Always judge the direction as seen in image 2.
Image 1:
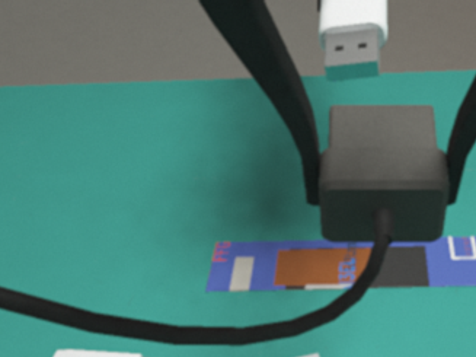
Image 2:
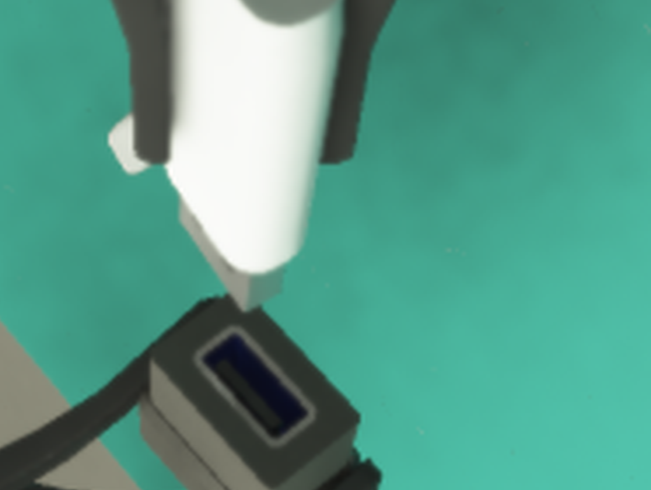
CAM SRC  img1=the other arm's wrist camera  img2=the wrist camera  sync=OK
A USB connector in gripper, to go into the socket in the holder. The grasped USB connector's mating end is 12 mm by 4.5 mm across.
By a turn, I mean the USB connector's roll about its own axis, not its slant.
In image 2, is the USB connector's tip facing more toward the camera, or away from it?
away
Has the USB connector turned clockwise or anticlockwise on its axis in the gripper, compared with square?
anticlockwise
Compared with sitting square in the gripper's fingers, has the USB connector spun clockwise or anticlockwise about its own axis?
anticlockwise
